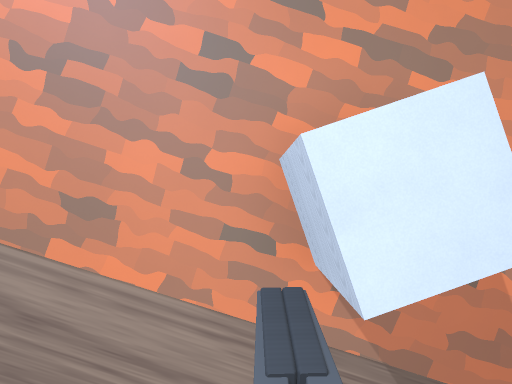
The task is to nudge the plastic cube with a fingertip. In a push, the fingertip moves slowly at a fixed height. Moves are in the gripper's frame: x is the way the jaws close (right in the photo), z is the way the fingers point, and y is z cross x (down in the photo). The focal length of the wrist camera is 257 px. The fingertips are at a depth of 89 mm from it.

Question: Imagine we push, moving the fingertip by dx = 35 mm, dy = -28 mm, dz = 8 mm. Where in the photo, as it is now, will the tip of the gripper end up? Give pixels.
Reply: [381, 222]

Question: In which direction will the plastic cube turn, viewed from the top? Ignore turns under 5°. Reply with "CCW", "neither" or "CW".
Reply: neither

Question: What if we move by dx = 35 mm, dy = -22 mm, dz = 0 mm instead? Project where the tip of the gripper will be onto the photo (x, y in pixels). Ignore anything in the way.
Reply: [391, 251]

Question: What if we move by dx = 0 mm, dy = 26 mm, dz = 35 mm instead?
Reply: [272, 301]

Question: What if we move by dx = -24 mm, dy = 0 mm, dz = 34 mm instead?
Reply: [222, 257]

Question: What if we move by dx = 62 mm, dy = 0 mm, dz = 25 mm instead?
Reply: [415, 266]

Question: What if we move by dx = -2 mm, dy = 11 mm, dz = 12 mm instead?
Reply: [270, 311]

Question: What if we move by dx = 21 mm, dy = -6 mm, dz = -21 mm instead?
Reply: [369, 344]
